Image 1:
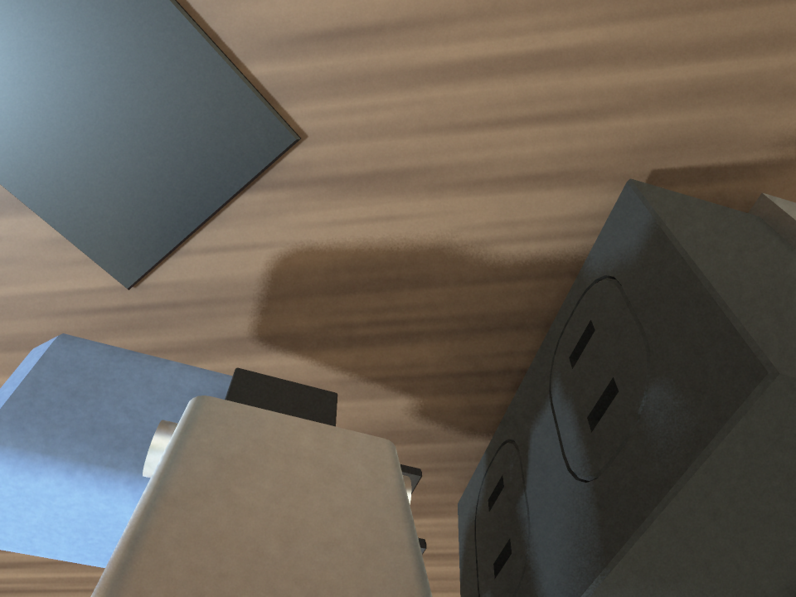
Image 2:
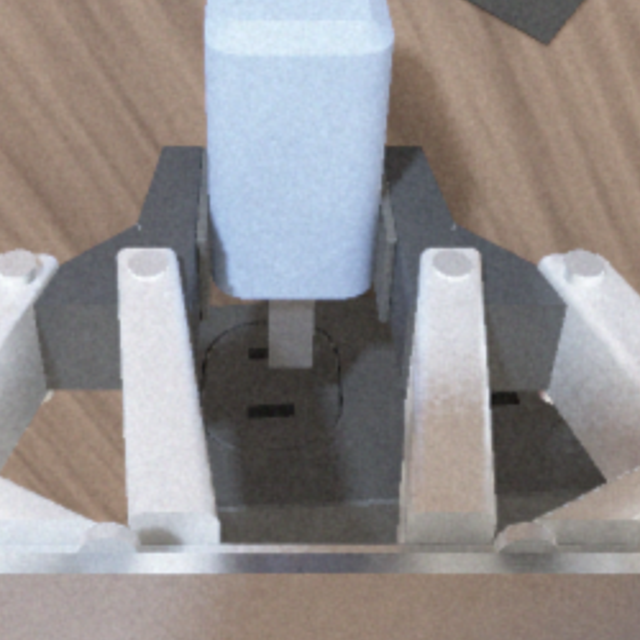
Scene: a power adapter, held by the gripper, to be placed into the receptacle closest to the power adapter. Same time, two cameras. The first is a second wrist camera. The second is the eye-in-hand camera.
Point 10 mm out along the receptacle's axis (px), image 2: (265, 335)
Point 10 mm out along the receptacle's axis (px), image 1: (442, 511)
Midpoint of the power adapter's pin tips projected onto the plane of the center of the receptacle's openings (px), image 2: (295, 405)
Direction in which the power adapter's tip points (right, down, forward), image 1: [0.94, 0.28, 0.20]
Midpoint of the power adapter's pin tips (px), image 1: (417, 518)
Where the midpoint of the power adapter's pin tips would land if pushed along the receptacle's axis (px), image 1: (510, 539)
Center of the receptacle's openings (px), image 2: (270, 381)
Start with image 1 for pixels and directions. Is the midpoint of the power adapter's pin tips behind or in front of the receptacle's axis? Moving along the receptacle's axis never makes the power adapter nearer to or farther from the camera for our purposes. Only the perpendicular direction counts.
In front
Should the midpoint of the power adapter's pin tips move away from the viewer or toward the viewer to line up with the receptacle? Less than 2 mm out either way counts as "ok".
Away
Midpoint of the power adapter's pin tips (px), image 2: (288, 332)
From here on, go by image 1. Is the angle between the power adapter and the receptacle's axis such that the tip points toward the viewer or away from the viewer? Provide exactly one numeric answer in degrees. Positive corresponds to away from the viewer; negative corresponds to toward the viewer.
+7
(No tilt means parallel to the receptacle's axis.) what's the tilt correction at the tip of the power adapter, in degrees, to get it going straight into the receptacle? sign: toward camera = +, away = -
+7°
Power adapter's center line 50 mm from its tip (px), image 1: (81, 446)
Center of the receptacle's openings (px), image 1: (498, 524)
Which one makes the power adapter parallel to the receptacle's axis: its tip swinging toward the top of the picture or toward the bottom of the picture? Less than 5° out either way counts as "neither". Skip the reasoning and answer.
neither
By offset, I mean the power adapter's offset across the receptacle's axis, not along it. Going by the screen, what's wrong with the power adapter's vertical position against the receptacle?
It's low
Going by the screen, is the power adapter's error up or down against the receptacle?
The error is down on the screen.
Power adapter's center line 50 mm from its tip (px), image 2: (295, 54)
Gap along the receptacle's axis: 15.4 mm
